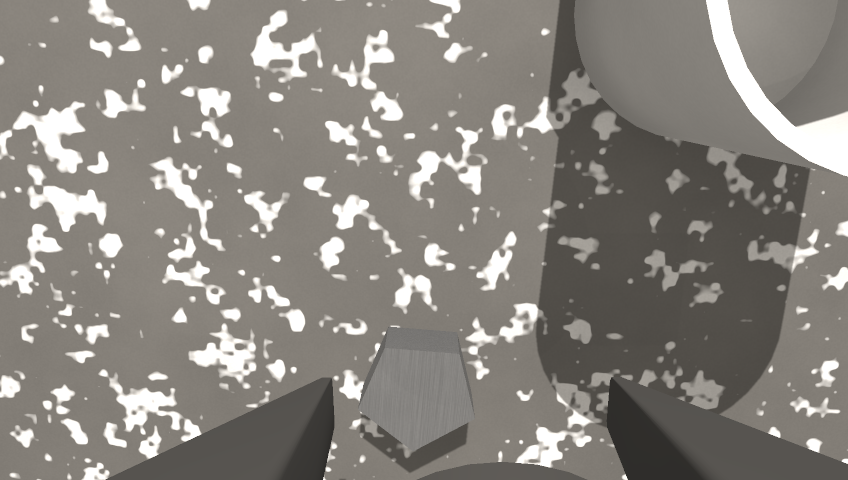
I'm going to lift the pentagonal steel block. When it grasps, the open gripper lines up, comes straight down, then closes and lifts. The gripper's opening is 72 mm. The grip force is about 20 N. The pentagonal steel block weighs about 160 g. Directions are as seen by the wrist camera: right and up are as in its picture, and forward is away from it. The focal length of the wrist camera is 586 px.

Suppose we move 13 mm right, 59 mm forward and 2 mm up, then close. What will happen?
A finger hits the pentagonal steel block on the way in.

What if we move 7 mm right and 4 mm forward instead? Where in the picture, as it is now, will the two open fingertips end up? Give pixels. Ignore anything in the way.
(362, 397) and (630, 397)

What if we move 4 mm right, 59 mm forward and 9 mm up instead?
(368, 331) and (567, 331)
